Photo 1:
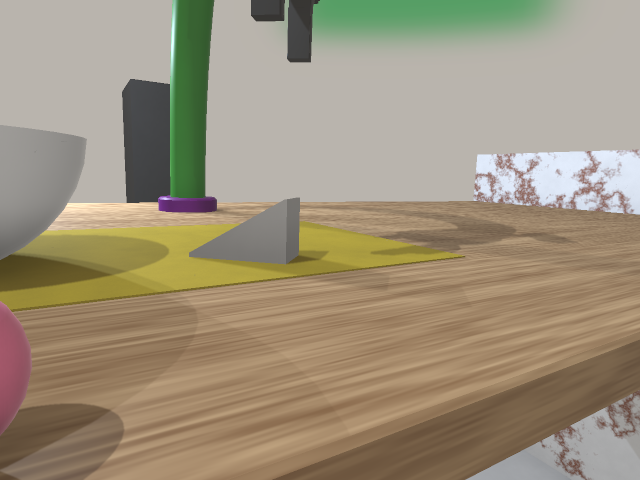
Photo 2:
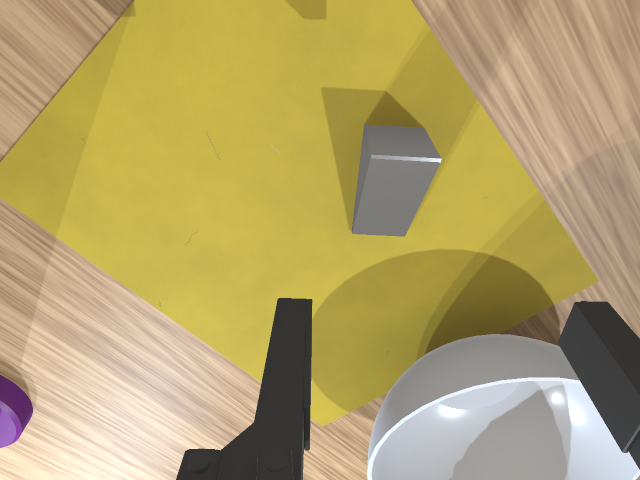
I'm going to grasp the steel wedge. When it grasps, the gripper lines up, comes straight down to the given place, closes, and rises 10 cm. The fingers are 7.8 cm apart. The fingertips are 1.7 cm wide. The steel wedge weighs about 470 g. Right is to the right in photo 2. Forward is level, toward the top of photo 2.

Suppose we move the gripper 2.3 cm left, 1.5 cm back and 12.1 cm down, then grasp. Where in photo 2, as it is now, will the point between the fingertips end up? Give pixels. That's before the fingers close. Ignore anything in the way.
[345, 188]

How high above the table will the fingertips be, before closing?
2.9 cm

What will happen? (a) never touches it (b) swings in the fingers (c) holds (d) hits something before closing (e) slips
d

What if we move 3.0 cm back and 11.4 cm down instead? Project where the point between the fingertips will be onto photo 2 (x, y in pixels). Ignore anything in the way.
[386, 217]

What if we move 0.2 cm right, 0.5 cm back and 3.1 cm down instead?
[425, 272]

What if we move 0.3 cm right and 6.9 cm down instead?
[411, 209]

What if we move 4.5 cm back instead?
[421, 412]

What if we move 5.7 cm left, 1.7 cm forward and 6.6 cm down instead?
[270, 177]

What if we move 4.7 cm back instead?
[420, 415]

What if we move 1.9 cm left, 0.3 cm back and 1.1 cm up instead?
[380, 353]
